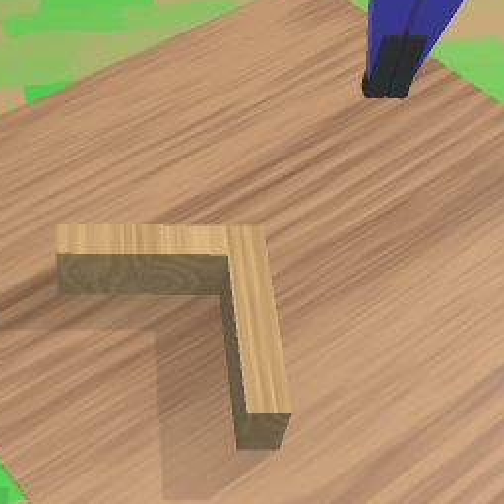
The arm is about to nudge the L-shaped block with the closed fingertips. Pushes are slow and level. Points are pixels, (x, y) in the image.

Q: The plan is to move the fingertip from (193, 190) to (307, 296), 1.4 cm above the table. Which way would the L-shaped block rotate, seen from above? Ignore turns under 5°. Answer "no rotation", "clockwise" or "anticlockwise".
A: clockwise
